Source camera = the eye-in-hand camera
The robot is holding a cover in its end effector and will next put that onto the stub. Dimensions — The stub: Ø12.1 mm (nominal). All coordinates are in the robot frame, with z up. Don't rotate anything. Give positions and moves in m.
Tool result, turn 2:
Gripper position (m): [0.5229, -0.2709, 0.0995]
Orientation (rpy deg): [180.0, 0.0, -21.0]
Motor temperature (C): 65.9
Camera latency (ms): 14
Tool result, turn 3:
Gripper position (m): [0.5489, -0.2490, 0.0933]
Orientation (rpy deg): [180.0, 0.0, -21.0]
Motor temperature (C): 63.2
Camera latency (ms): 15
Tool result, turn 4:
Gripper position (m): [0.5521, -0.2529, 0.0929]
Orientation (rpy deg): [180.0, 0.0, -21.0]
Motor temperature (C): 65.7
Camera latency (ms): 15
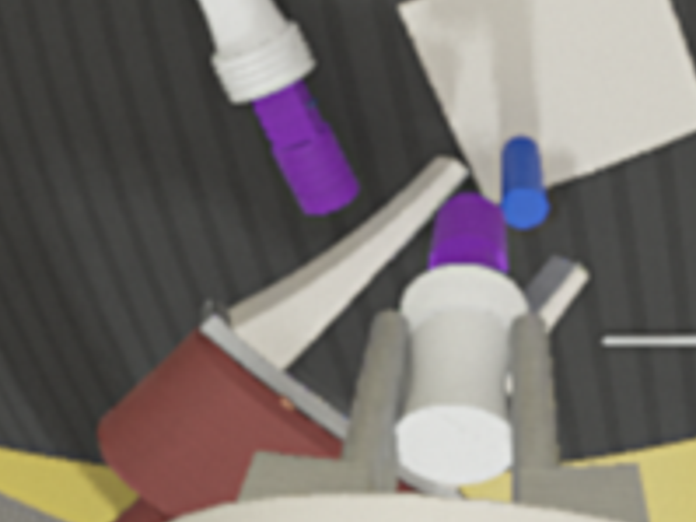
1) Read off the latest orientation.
[180.0, 0.0, -21.0]
